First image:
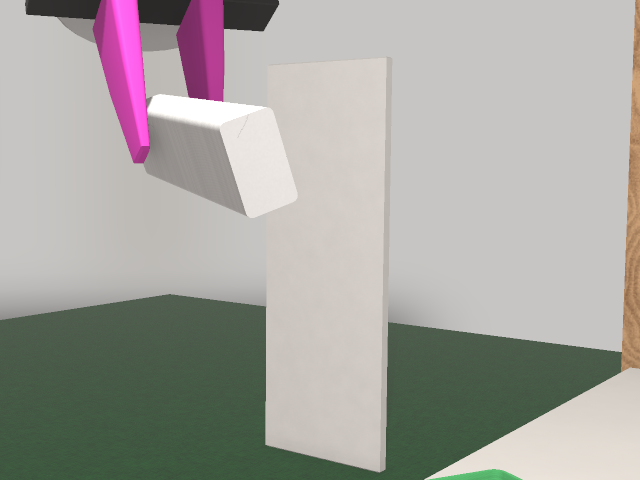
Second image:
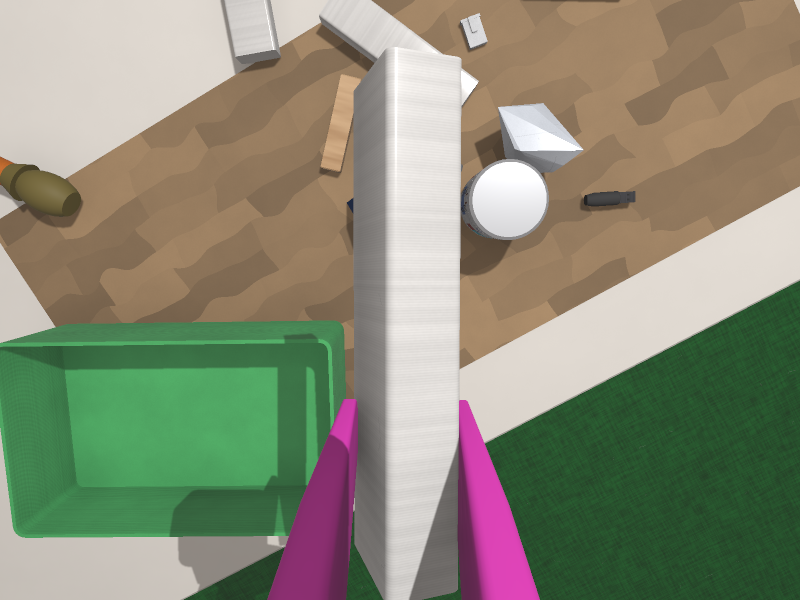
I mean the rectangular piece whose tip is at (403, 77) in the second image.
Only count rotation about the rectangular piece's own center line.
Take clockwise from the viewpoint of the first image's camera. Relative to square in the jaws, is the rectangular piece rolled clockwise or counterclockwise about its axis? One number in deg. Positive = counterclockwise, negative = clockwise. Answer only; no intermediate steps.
20
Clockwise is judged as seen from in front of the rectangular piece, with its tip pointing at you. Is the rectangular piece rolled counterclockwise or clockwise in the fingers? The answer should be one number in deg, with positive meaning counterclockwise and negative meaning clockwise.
20
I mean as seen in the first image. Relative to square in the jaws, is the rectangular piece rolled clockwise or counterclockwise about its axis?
Counterclockwise
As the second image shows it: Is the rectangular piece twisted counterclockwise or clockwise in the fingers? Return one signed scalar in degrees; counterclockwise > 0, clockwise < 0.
-20
